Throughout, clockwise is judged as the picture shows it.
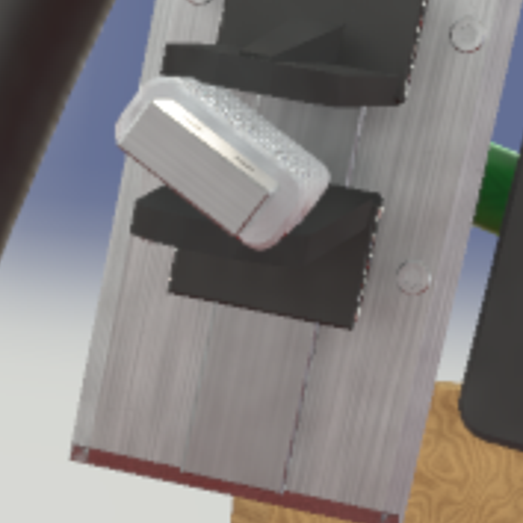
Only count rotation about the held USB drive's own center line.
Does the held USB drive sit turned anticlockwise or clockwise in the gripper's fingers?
clockwise

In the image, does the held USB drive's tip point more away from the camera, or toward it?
toward
